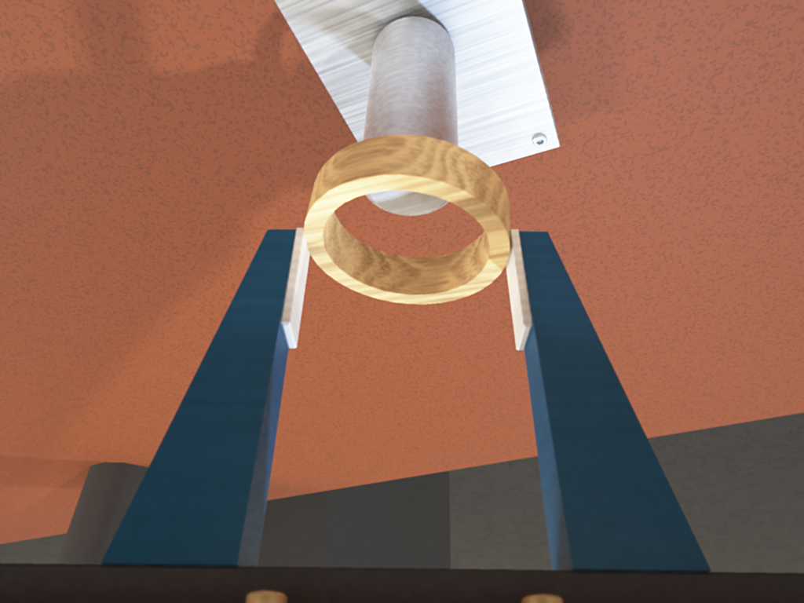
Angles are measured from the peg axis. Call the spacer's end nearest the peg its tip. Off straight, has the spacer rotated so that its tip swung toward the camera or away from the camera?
Toward the camera
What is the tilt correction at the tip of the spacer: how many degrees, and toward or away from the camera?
4° away from the camera
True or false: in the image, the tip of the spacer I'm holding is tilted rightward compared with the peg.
True
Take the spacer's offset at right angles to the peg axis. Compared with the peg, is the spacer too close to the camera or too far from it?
Too close
